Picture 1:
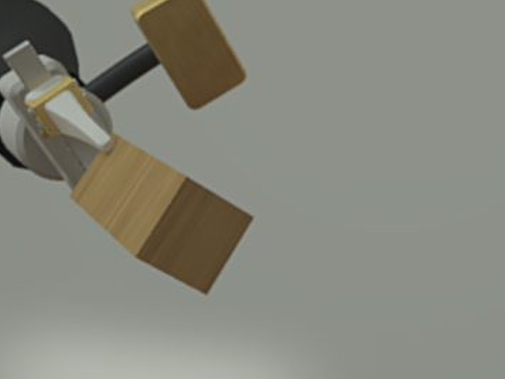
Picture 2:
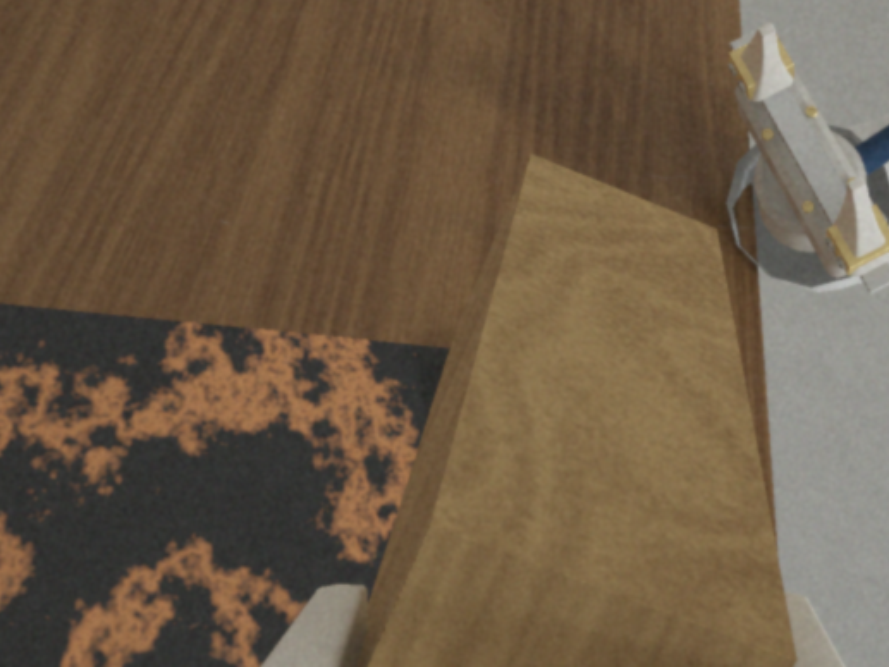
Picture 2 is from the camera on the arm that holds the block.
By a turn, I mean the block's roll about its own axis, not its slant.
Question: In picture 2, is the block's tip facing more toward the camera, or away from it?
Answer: away
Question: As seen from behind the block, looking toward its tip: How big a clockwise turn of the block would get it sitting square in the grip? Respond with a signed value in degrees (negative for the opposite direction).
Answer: -22
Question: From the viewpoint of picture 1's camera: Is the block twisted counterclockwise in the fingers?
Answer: yes
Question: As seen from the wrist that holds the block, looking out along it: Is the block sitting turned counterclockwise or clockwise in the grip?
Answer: clockwise
